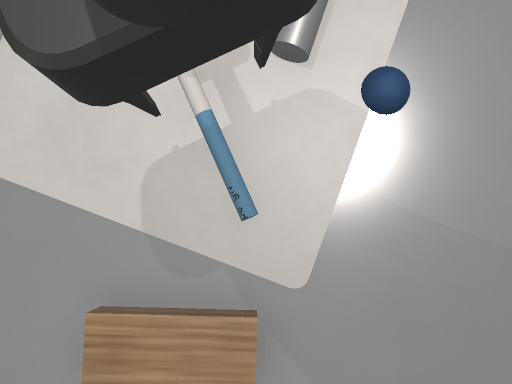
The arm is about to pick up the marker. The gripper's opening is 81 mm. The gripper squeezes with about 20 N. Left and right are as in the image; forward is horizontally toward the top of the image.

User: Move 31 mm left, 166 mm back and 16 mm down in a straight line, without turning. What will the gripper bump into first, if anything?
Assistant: Nothing
